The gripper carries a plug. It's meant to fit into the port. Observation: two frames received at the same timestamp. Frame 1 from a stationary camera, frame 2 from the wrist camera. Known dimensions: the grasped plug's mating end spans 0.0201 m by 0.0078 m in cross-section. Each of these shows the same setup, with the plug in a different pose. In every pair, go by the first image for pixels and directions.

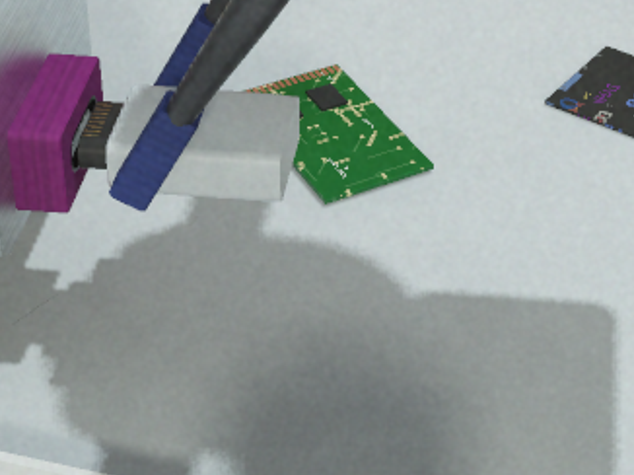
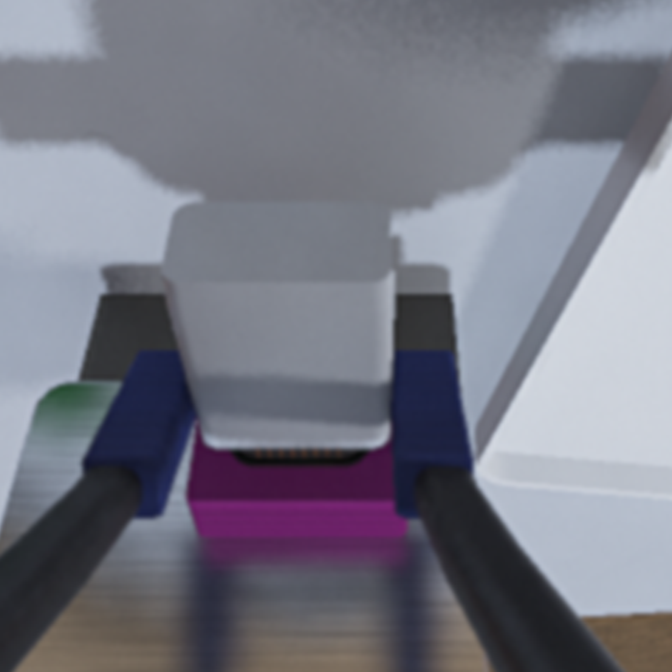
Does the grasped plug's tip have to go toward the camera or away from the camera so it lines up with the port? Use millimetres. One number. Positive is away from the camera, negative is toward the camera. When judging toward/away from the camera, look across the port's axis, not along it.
0.0
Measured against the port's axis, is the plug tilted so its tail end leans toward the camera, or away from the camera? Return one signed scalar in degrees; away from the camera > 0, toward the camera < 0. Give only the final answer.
0
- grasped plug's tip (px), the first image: [89, 133]
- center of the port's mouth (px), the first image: [84, 133]
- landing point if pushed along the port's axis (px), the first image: [84, 133]
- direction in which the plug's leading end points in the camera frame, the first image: [-1.00, -0.07, 0.03]
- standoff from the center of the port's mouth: 1.1 mm

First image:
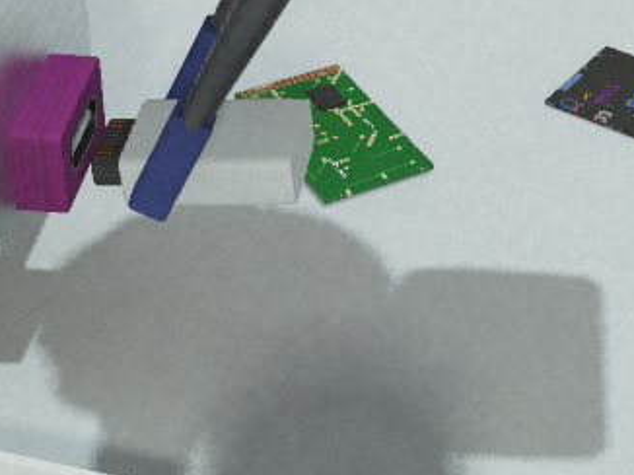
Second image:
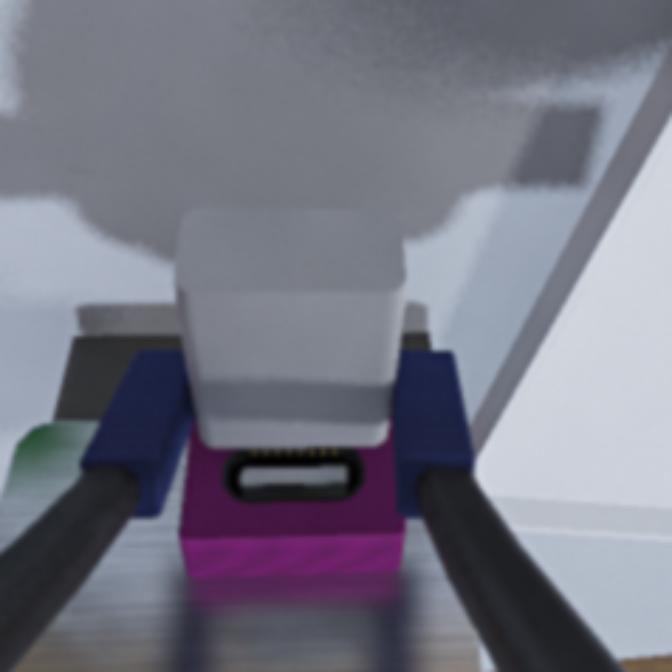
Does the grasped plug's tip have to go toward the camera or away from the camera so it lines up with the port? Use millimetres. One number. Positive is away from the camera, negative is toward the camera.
-2.6
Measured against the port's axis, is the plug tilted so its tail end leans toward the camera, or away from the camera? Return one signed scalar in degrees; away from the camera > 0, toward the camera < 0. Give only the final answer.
-3
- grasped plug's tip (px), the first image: [103, 151]
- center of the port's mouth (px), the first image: [84, 133]
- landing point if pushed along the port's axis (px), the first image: [85, 150]
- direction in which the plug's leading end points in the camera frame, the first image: [-1.00, 0.01, 0.08]
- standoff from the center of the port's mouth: 4.2 mm

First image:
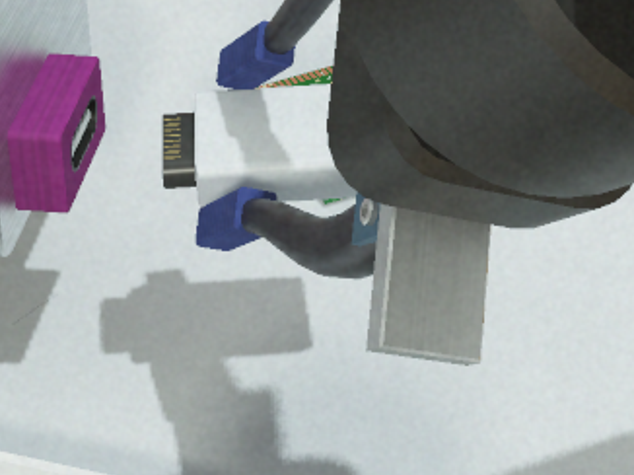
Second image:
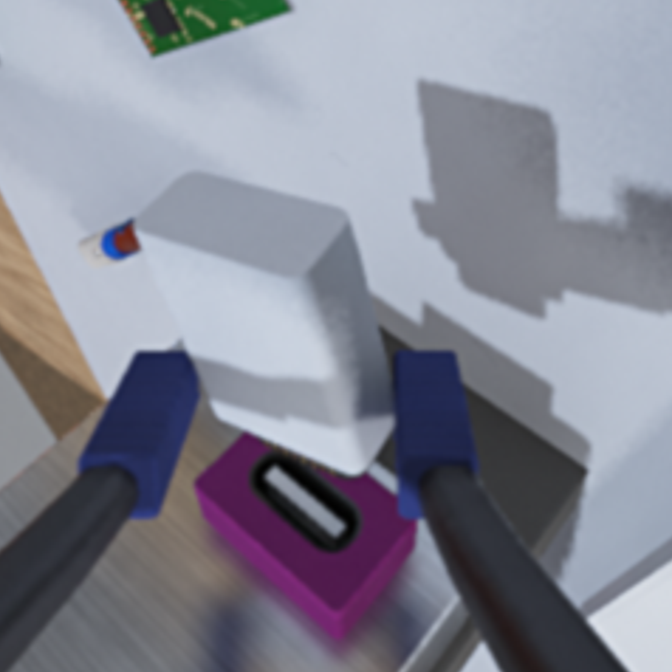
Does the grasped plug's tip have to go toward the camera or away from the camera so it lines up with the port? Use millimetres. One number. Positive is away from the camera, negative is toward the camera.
0.1
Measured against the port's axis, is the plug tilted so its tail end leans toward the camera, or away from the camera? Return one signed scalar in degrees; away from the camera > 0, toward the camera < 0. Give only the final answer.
9
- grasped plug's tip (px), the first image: [163, 151]
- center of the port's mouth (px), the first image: [84, 133]
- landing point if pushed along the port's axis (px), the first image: [83, 145]
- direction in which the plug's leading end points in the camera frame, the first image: [-0.99, 0.05, -0.14]
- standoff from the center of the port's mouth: 18.3 mm

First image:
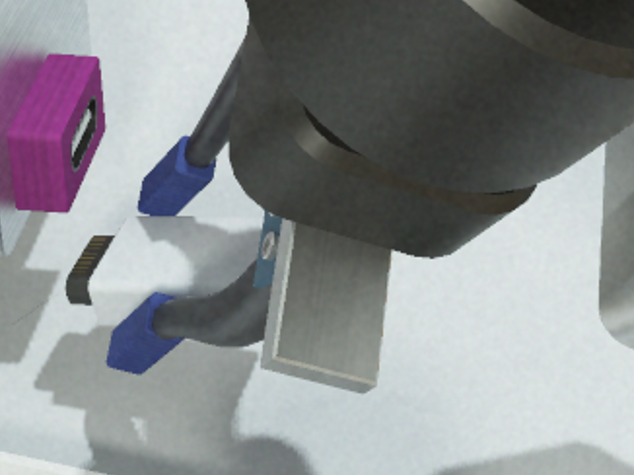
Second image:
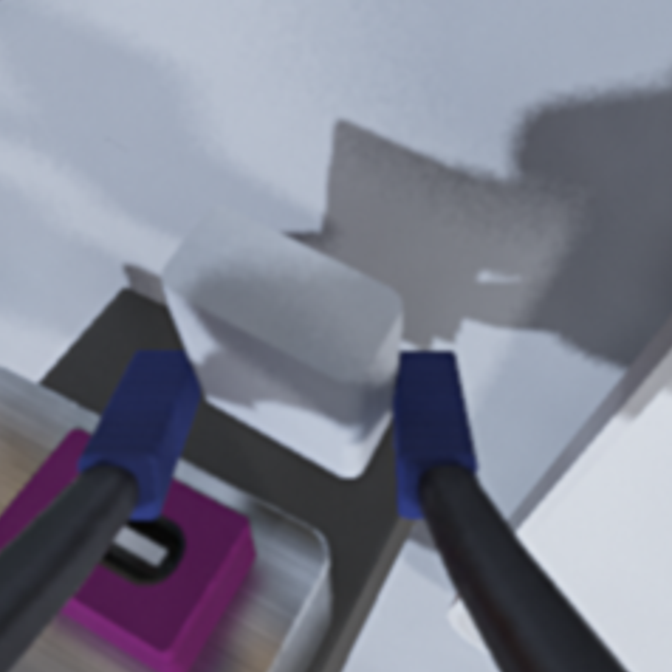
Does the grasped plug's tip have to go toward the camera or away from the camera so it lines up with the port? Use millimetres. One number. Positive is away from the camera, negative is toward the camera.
-4.9
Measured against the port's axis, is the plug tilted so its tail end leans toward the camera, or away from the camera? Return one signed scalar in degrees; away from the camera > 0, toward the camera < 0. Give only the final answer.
-11
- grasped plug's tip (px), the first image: [83, 269]
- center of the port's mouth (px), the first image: [84, 133]
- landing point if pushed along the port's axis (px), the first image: [76, 269]
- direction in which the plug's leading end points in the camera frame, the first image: [-0.98, 0.02, 0.21]
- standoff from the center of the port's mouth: 1.6 mm

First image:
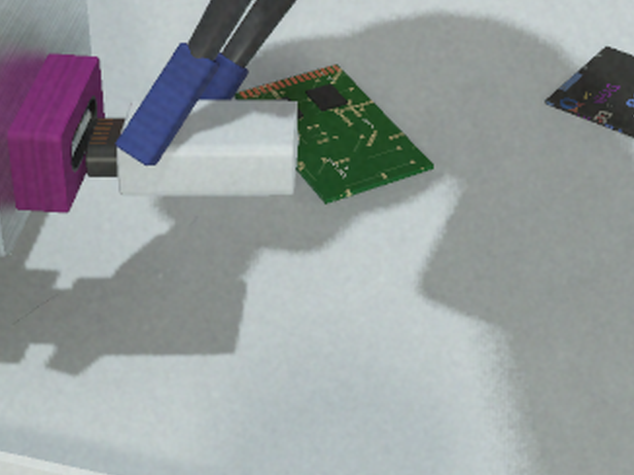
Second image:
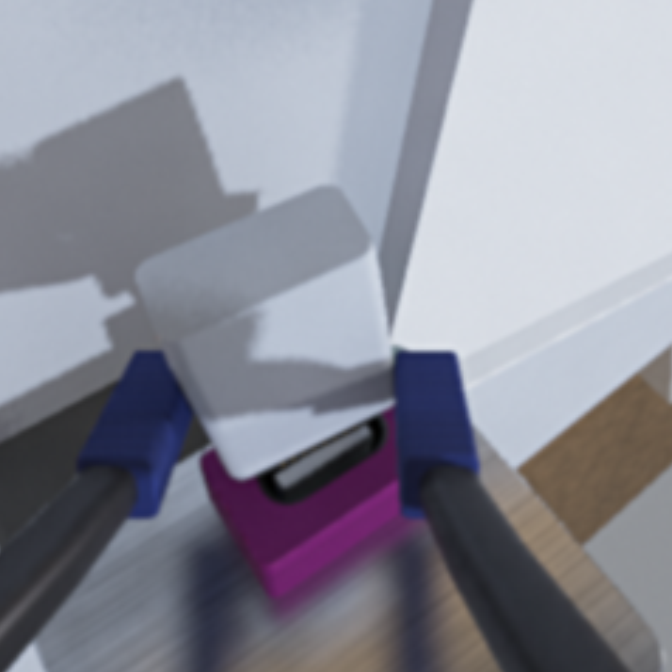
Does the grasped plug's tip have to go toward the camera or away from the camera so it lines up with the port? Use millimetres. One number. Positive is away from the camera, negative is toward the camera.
-2.2
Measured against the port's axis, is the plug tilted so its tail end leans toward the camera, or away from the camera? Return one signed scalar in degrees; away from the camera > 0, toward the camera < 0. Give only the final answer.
5
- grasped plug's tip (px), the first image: [92, 147]
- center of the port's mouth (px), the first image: [84, 133]
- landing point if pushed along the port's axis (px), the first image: [85, 146]
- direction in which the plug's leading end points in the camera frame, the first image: [-1.00, 0.00, -0.07]
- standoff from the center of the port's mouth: 1.6 mm

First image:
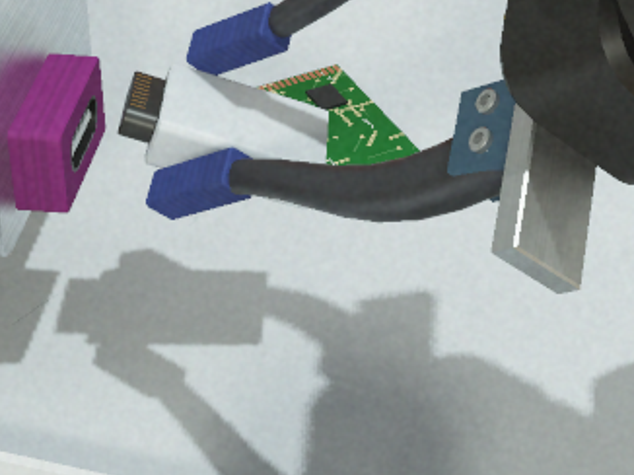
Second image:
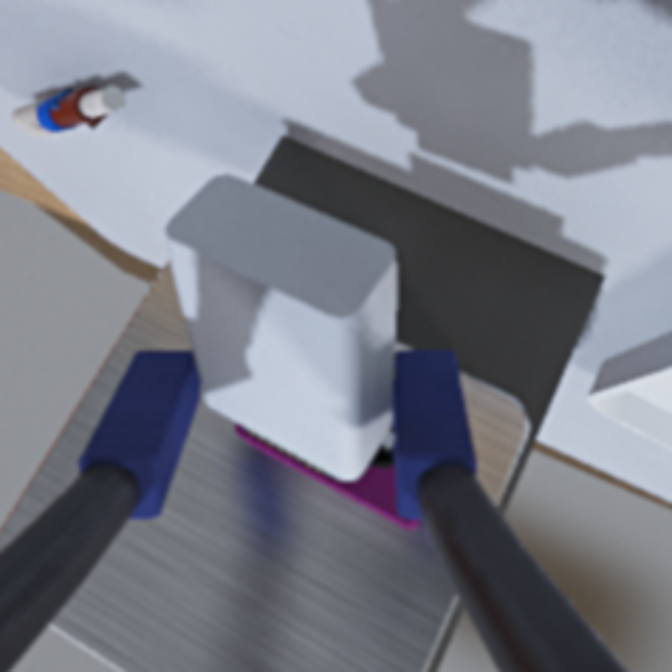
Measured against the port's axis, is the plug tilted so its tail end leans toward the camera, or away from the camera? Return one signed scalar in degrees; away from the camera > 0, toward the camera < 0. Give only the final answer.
16
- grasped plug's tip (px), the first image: [126, 102]
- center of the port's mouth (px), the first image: [84, 133]
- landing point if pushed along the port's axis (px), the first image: [87, 99]
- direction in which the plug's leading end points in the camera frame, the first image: [-0.92, -0.30, -0.23]
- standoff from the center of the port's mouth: 9.0 mm
